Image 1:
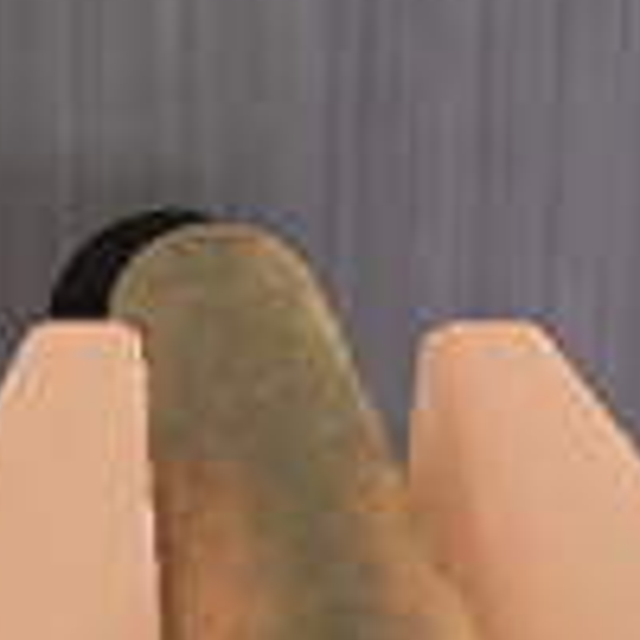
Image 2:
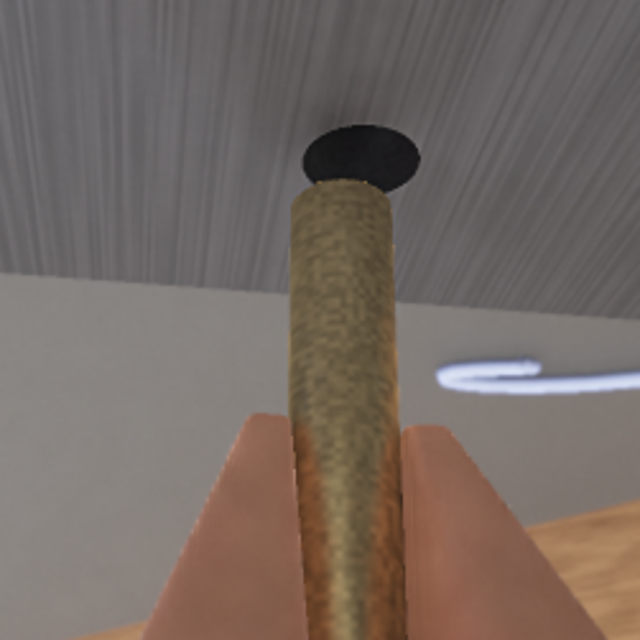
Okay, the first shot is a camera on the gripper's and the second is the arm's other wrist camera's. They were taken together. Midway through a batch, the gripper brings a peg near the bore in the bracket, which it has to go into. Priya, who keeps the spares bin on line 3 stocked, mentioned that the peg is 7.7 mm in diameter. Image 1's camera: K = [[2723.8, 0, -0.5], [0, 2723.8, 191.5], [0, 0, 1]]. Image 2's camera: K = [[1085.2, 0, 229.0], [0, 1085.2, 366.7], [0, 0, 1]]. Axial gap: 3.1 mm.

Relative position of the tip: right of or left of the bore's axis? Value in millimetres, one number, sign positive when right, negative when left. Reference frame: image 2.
-2

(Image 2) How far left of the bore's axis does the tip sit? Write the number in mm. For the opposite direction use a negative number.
2
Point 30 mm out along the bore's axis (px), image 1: [239, 634]
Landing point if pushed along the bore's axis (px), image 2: [340, 170]
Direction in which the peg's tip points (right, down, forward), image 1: [0.00, -0.21, 0.98]
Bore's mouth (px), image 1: [169, 329]
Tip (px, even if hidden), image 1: [214, 322]
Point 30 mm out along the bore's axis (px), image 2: [368, 537]

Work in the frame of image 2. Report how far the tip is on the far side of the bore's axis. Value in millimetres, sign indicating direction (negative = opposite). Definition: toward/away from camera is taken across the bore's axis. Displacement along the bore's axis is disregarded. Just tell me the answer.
1
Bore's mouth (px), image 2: [360, 162]
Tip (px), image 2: [340, 202]
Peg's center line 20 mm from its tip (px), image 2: [343, 443]

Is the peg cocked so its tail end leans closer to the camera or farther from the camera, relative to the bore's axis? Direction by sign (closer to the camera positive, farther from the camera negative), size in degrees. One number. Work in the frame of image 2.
0

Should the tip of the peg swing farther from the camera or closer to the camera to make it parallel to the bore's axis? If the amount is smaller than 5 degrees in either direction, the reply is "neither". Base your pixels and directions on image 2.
neither
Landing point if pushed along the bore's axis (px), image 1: [207, 300]
